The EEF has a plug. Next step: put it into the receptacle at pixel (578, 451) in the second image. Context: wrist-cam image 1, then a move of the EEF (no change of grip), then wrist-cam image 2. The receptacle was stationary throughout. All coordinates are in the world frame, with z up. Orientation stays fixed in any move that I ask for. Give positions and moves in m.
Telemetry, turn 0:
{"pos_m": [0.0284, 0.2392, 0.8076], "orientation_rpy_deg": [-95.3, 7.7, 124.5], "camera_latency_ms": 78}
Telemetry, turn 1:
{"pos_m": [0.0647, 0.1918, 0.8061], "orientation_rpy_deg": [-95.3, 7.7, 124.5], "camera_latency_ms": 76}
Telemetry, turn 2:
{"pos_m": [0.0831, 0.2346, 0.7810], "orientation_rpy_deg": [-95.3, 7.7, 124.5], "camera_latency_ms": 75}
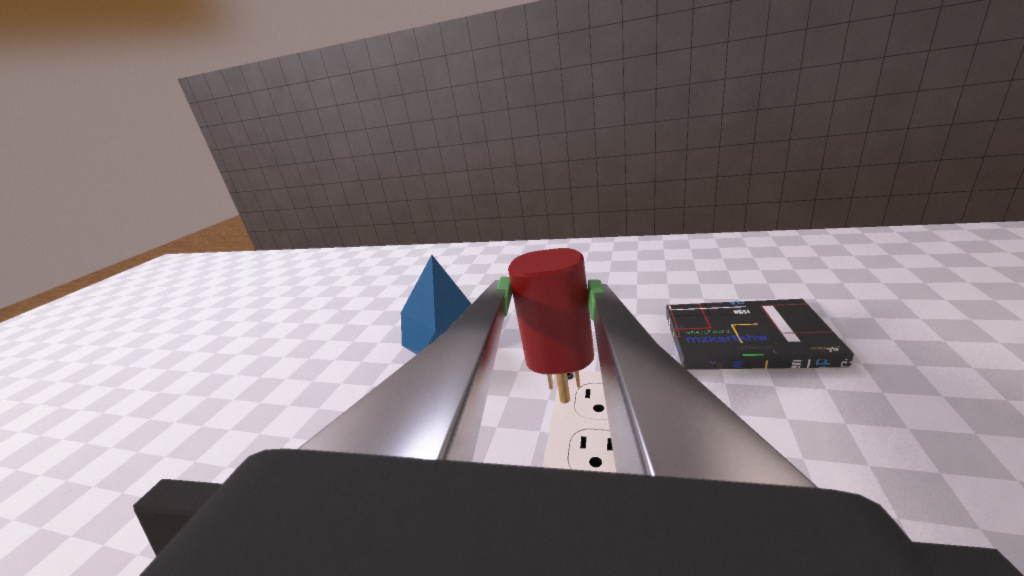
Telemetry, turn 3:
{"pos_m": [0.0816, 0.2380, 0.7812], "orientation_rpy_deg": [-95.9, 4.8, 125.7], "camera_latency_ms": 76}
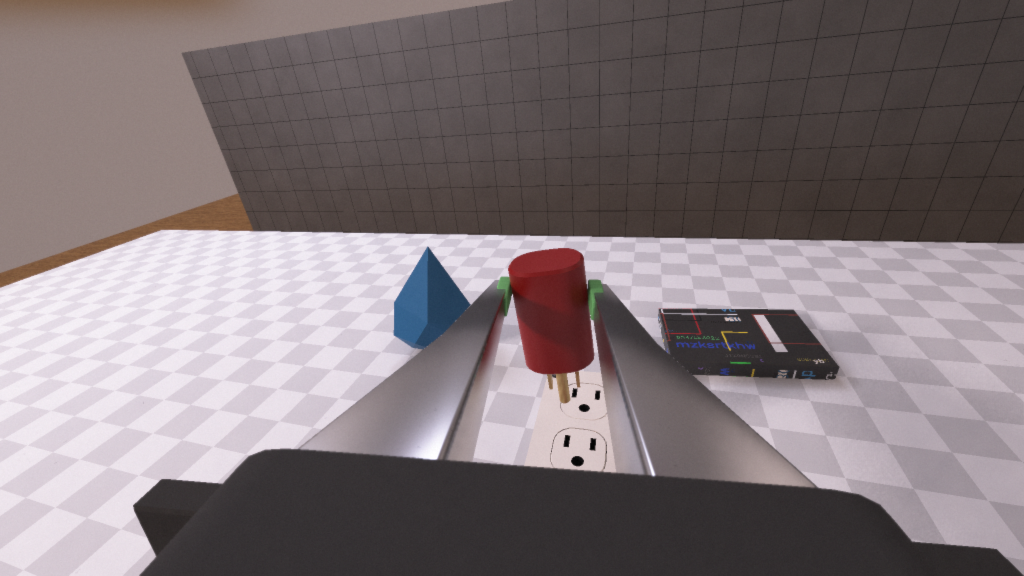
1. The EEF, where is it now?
[0.0816, 0.2380, 0.7812]
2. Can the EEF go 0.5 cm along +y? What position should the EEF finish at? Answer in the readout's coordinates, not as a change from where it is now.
[0.0816, 0.2430, 0.7812]
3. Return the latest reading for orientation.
[-95.9, 4.8, 125.7]
